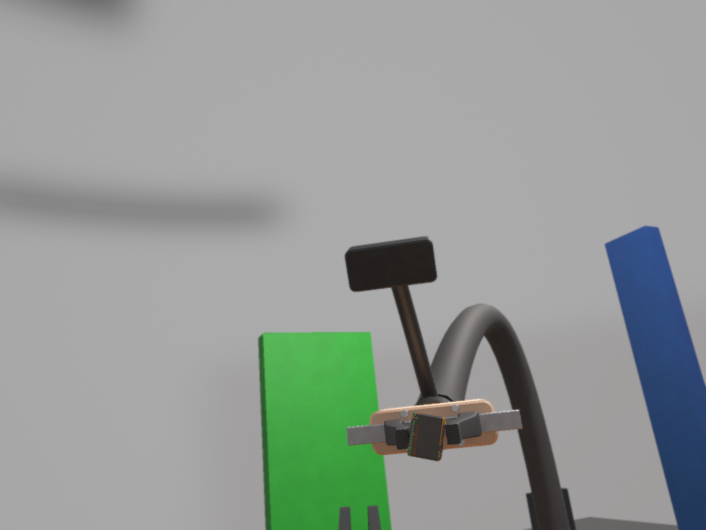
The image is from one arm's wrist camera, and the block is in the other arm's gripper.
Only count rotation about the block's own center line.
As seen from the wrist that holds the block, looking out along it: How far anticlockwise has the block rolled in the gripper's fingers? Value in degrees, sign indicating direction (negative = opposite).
15
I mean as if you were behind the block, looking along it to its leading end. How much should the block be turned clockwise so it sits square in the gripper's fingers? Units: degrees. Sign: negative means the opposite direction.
15
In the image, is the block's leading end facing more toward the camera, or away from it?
toward
